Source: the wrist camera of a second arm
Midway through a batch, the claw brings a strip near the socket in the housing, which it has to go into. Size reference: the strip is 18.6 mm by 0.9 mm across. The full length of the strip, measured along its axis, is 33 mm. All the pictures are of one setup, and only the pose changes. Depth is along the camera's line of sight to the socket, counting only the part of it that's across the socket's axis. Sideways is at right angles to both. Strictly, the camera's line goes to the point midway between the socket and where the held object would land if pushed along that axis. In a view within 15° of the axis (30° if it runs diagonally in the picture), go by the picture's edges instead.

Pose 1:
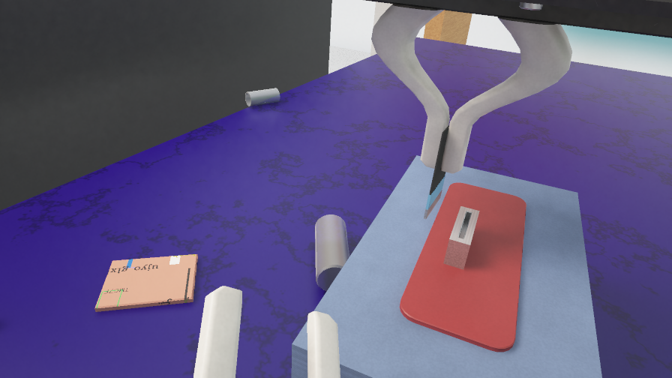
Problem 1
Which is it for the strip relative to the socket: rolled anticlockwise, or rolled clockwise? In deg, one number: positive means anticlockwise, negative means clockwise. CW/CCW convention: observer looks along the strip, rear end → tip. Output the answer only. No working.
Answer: -5
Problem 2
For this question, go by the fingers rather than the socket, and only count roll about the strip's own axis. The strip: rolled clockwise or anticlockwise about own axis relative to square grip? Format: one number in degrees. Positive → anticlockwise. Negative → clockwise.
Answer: 0
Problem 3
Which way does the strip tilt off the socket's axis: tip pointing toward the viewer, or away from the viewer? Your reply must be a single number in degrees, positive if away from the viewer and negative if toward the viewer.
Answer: -1
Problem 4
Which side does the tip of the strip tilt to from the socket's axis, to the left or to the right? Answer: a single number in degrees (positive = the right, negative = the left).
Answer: 0
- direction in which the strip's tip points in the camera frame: [-0.08, 0.87, 0.48]

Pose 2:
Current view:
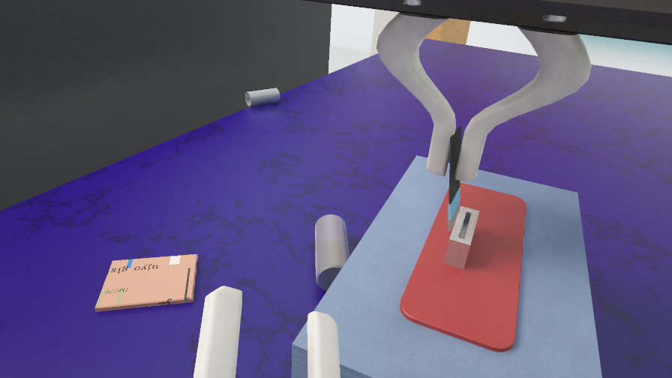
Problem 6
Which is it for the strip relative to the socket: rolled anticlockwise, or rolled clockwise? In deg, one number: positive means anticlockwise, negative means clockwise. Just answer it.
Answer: -1
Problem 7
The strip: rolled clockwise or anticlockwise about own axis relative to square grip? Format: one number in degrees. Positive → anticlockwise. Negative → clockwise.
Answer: -2
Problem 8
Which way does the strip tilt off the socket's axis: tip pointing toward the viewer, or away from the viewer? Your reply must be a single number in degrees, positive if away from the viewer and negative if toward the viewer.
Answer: -7
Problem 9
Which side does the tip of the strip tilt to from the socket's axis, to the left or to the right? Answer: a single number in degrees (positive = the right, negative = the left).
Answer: 11
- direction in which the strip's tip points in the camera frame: [0.07, 0.94, 0.34]

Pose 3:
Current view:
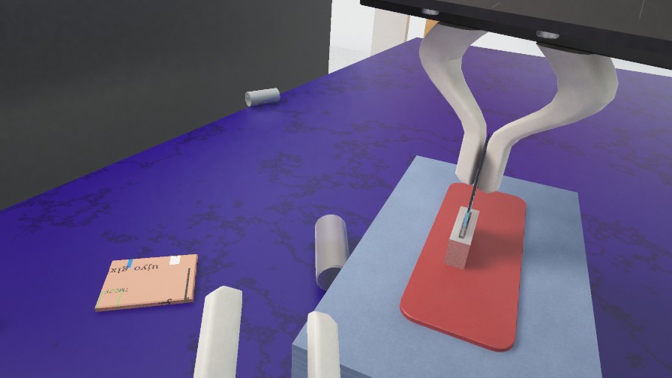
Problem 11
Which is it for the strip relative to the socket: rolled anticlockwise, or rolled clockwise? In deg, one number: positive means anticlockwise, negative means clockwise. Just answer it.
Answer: 0
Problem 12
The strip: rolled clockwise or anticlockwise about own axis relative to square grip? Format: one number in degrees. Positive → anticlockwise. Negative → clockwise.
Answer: 24
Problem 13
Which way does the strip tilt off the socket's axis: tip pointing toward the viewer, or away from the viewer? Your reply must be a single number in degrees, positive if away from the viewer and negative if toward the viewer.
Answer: 0
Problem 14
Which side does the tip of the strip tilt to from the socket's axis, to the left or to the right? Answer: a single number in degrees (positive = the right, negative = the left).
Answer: 0
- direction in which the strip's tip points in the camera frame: [-0.06, 0.86, 0.50]

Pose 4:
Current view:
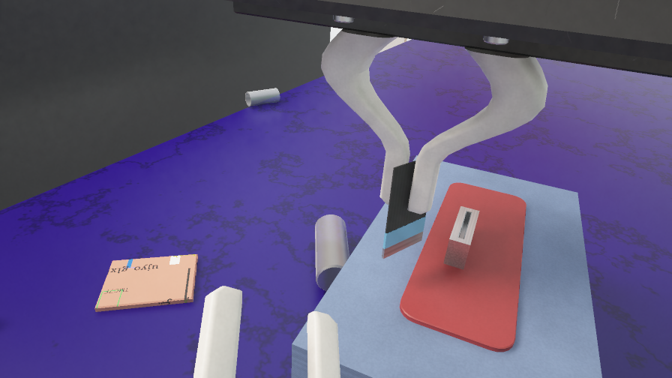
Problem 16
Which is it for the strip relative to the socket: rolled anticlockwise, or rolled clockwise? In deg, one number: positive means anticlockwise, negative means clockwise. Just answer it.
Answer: -28
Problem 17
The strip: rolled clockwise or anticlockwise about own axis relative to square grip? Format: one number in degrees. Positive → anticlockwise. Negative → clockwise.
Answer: -27
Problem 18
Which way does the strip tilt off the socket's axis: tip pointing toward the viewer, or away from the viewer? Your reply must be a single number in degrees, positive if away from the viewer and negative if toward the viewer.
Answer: -1
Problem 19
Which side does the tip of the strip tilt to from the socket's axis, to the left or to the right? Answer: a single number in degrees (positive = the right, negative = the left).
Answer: 1
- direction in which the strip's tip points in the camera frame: [-0.05, 0.88, 0.48]

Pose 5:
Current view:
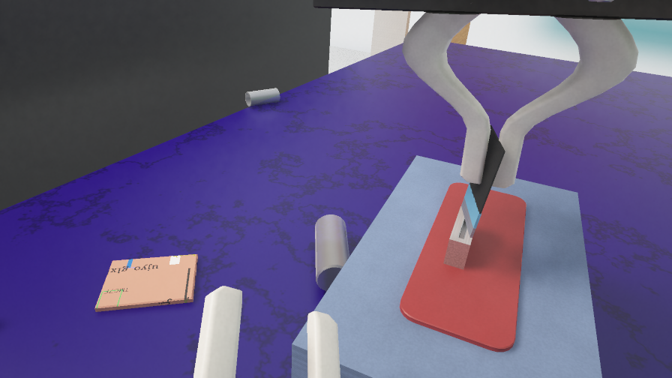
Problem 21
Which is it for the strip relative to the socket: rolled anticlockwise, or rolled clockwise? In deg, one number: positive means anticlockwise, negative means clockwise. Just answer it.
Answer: 19
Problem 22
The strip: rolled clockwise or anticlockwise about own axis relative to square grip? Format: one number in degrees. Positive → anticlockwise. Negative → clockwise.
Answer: 18
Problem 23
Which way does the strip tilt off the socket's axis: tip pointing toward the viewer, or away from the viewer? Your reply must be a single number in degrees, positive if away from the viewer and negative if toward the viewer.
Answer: 2
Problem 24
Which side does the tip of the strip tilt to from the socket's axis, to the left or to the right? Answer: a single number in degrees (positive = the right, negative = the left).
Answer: -4
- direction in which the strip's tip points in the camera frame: [-0.12, 0.83, 0.55]
